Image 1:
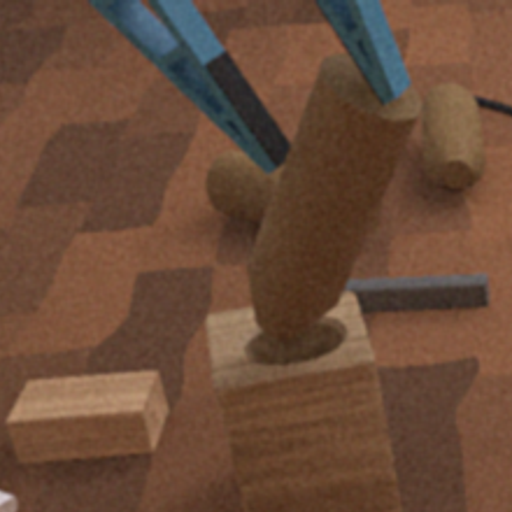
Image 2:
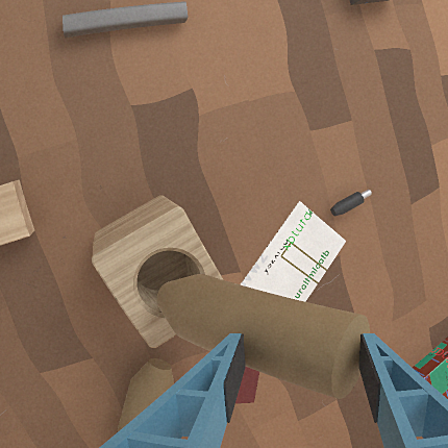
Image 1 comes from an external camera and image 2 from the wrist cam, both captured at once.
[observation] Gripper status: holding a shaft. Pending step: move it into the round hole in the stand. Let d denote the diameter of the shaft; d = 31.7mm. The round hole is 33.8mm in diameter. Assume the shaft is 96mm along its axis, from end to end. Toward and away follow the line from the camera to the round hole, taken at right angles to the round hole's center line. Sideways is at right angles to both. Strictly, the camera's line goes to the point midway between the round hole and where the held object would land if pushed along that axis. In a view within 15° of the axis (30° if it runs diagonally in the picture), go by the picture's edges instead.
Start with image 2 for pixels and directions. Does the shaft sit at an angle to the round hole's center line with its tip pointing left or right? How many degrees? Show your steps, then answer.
Tip at (168, 296)
50 mm back along its center line: (249, 326)
If it were straight, that would be at (192, 340)
The difference has a component of 57.6 px right
At about 2.52 px/mm, that's 57.6 / 2.52 = 22.9 mm
Its back end leans asin(22.9 / 50) = 27° that way, so its tip points left
Answer: 27° left
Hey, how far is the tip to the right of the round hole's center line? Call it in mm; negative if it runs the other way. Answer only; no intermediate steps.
-3.7
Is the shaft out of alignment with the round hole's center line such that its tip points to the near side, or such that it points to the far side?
Near side
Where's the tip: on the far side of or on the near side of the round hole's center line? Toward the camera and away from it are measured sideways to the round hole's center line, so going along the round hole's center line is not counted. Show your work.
Image 2: tip at (168, 296), round hole at (170, 283)
Image 1: tip at (277, 323), round hole at (292, 339)
Let g be the gap along the axis, d the offset away from image 2's camera, and s the offset to the right in image 2
s ≈ -3.7 mm
In image 2 it looks 5.2 mm out along the axis: 0.34 g + 0.94 d + 0.02 s = 5.2
In image 1 it looks 5.9 mm out along the axis: 0.9 g - 0.43 d - 0.03 s = 5.9
Solving: g = 7.8 mm, d = 2.8 mm
Answer: Far side
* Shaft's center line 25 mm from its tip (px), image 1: (299, 267)
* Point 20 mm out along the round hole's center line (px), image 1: (281, 285)
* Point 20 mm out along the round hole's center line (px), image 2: (177, 296)
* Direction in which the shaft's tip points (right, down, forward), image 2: [-0.86, -0.04, 0.52]
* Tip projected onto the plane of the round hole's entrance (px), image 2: (166, 291)
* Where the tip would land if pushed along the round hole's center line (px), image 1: (281, 344)
